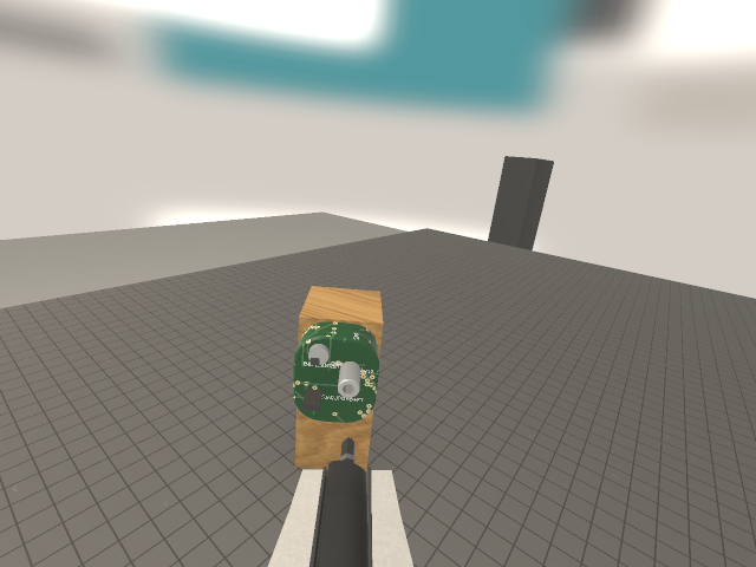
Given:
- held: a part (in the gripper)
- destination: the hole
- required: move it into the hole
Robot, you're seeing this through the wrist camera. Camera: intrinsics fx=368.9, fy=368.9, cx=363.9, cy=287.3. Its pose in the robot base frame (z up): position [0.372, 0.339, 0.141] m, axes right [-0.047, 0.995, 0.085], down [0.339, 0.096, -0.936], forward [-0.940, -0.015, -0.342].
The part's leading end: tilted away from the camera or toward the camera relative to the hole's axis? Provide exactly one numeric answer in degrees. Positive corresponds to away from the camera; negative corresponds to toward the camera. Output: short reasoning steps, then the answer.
If it were straight, the part would be seen about 42° from end-on
It's seen about 41° from end-on
Its tail end leans 42 - 41 = 1° toward the camera, so its leading end points away from the camera
Answer: 1

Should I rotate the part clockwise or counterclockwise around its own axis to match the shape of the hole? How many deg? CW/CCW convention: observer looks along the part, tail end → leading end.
Hard to tell from this view: somewhere between 5° clockwise and 24° counterclockwise. A closer look or another angle would help.

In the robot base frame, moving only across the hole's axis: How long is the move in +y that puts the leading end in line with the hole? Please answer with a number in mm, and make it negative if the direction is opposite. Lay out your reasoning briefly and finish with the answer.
Move right ≈ -1.2 mm, along [-0.04, 1.00, 0.01]
Move away from the camera ≈ 0.2 mm, along [0.00, 0.01, -1.00]
y: -1.2 × 1.0 + 0.2 × 0.01 = -1.2 mm
Answer: -1.2

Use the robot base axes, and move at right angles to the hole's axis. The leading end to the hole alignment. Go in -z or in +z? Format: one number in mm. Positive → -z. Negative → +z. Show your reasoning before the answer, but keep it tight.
Move right ≈ -1.2 mm, along [-0.04, 1.00, 0.01]
Move away from the camera ≈ 0.2 mm, along [0.00, 0.01, -1.00]
z: -1.2 × 0.01 + 0.2 × -1.0 = -0.2 mm
Answer: 0.2

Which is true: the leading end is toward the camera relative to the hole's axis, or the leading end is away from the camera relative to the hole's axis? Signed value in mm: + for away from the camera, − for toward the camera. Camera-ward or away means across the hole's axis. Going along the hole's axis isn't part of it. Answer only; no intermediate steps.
-0.2

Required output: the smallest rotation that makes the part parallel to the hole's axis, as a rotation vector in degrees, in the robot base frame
[0, 1, -1]
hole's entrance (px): [348, 389]
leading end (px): [348, 439]
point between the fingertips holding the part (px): [347, 490]
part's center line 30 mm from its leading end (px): [343, 543]
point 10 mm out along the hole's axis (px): [347, 408]
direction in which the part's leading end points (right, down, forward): [-0.01, -0.33, 0.94]
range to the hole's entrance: 13.2 cm
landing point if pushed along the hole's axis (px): [352, 389]
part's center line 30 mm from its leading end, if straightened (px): [342, 544]
